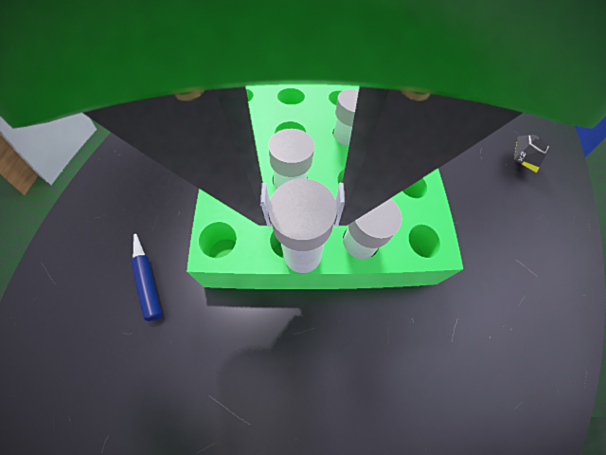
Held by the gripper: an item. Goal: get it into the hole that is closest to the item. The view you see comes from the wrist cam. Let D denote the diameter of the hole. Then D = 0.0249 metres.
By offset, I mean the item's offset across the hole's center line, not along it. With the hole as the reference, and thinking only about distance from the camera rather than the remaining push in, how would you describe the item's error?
Closer to the camera than the target
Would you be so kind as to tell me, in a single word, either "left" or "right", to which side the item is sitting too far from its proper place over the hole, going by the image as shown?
right
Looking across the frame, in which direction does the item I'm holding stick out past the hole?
To the right.
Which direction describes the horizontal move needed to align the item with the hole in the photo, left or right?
Left
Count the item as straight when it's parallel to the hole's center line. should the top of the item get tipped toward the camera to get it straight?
no
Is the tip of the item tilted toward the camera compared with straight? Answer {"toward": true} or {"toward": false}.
{"toward": false}
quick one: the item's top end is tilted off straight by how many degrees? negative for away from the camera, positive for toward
+3°
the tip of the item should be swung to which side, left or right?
left
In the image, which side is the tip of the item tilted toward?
Right
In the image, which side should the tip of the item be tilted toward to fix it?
Left
